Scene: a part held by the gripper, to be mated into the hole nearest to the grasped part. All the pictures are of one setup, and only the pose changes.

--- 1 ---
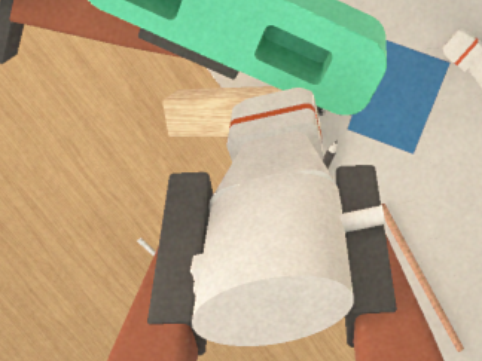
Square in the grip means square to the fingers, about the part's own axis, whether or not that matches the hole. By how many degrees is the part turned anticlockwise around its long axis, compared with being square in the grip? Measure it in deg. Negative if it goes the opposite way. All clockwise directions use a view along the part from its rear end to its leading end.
+12

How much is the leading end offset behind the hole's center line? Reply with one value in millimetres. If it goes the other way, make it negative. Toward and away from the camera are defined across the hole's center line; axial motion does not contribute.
+6.8

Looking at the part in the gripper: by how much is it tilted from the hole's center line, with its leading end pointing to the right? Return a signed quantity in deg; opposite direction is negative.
-8

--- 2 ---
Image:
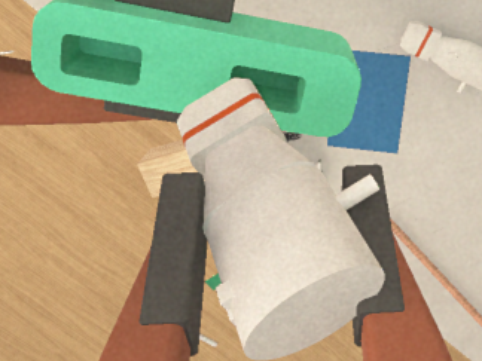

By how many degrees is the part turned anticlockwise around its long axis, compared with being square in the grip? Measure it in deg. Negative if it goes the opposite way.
+23

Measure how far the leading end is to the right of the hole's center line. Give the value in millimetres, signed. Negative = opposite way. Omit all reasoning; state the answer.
-13.2

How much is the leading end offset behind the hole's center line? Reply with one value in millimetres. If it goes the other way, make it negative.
-1.2

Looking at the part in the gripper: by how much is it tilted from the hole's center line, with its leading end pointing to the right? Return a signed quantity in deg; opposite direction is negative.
-18

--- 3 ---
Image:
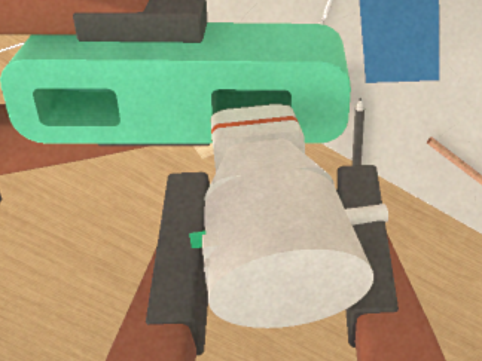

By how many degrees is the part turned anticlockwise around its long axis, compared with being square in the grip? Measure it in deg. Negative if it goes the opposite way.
+1

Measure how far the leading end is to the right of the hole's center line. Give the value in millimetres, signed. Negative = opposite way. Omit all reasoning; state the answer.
+0.3

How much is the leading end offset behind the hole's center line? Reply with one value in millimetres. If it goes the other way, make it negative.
+2.0

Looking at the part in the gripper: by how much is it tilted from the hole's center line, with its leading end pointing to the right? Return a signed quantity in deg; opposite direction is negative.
-7

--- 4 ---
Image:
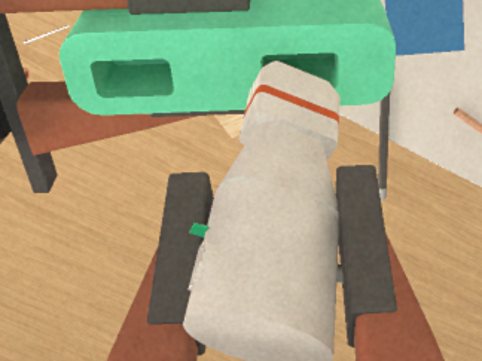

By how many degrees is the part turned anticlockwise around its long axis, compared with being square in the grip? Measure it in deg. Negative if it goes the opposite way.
-25

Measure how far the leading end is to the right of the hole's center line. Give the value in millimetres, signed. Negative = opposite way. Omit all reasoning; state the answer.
-1.2

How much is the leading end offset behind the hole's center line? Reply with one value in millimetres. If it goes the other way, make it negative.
-4.5

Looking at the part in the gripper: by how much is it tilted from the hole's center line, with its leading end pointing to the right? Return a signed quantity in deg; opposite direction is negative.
+7

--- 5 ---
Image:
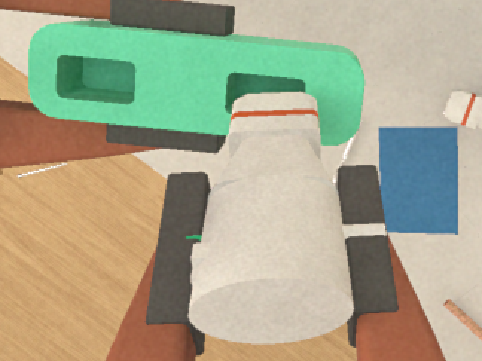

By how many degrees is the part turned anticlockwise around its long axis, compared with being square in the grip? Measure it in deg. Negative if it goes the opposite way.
0

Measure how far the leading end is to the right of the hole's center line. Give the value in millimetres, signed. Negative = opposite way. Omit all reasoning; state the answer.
+3.4

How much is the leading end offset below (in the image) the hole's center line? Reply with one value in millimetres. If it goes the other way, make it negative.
+2.1

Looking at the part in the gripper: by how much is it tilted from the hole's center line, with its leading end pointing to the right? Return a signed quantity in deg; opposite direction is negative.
-4

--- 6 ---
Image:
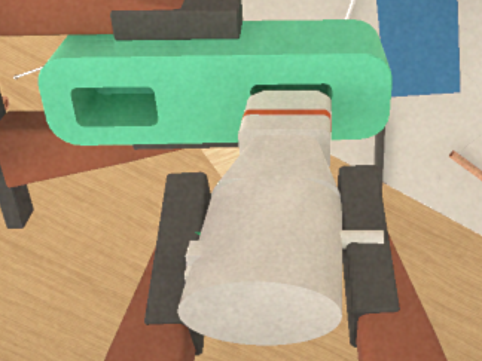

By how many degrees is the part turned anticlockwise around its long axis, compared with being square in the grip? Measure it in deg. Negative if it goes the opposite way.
0

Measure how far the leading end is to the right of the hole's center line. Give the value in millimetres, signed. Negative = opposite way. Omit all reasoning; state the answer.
0.0

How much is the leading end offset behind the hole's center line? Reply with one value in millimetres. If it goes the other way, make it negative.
+0.1

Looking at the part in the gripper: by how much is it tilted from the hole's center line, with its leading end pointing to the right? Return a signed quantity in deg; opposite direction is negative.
+5

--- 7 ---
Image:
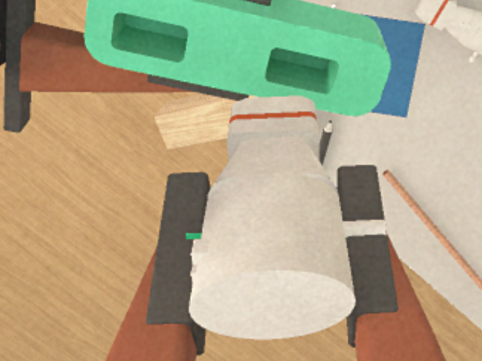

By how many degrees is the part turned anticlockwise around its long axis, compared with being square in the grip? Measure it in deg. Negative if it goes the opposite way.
0

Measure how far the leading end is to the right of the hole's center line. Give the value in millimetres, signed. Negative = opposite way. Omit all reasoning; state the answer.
-8.5

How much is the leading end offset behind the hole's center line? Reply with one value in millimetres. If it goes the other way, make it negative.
-1.3

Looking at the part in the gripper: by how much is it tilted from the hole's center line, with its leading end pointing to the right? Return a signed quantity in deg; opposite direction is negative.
-1

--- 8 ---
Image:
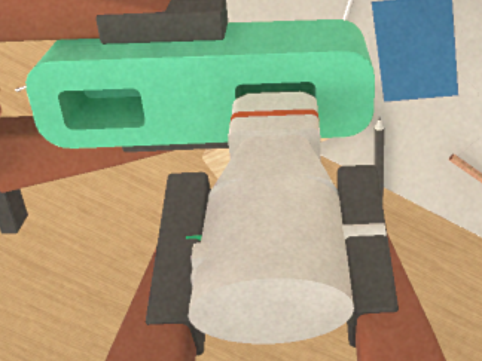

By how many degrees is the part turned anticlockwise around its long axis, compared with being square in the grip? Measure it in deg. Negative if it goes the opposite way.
0

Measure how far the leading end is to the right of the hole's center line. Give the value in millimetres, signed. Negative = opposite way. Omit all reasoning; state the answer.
0.0

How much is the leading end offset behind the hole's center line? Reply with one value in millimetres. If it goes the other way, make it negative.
0.0

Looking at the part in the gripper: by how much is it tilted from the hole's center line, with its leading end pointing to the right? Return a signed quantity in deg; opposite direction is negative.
0
